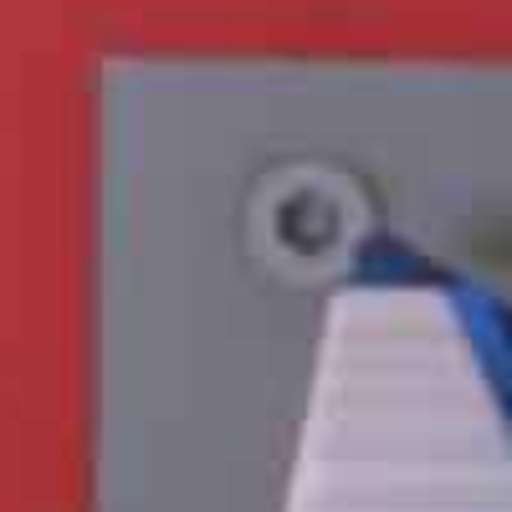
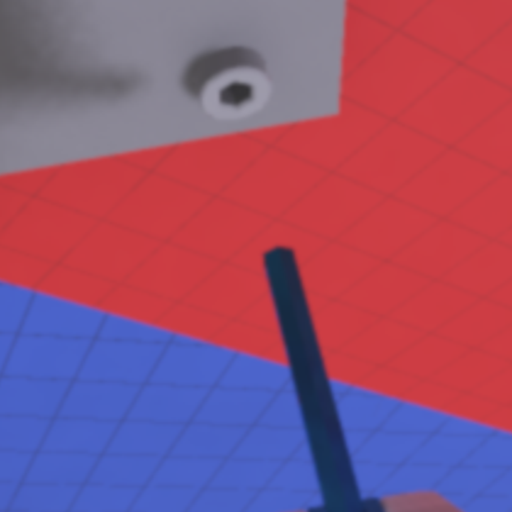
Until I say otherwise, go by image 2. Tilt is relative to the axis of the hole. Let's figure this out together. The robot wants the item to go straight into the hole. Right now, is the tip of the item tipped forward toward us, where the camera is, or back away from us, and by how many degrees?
Back away from us, 1.7 degrees.
